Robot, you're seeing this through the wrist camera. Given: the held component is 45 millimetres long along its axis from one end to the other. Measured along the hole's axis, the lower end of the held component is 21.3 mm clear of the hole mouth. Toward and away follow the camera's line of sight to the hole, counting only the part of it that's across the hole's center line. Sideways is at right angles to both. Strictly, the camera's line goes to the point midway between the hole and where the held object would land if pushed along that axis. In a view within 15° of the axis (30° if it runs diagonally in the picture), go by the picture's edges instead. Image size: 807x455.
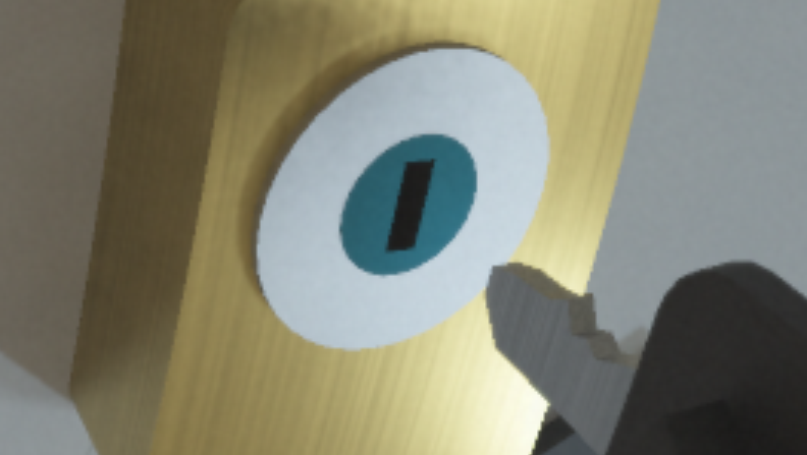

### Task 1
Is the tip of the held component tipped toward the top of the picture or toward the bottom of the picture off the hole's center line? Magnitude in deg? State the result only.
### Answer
1.5 deg down

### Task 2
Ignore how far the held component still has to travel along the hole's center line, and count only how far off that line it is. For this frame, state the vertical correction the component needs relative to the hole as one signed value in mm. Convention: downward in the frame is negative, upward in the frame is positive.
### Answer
-1.1 mm

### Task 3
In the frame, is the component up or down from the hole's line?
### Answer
It's up from the line in the frame.

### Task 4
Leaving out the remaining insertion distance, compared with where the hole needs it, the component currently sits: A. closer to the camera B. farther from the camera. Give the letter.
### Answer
A

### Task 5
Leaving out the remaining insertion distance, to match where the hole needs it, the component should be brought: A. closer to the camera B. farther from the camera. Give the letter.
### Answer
B

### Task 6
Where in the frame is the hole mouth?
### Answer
[410, 206]

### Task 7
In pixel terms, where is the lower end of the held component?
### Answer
[500, 278]

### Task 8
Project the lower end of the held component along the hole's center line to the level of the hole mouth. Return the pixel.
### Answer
[376, 154]
